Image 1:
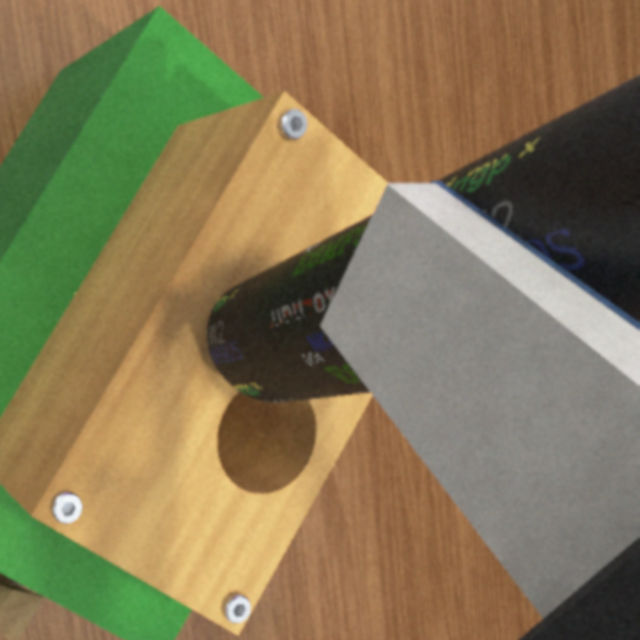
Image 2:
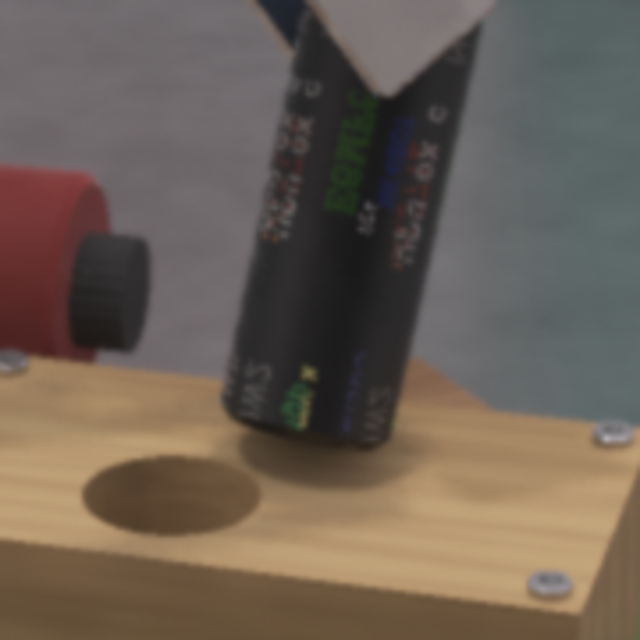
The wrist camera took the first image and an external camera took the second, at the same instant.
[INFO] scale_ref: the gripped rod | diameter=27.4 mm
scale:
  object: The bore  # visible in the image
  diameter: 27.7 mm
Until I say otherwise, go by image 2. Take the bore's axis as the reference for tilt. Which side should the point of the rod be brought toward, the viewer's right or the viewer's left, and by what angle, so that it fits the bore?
The viewer's right, 11°

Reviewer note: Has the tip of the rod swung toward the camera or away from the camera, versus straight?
The tip has swung 19° toward the camera.

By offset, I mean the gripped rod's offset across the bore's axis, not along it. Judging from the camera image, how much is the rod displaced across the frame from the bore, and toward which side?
20.1 mm toward the right

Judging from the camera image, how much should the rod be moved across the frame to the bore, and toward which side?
20.1 mm toward the left

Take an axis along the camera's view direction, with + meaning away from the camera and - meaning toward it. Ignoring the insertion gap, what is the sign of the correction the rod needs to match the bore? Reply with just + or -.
-

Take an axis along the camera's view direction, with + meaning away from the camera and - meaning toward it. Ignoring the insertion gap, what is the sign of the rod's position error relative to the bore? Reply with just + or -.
+
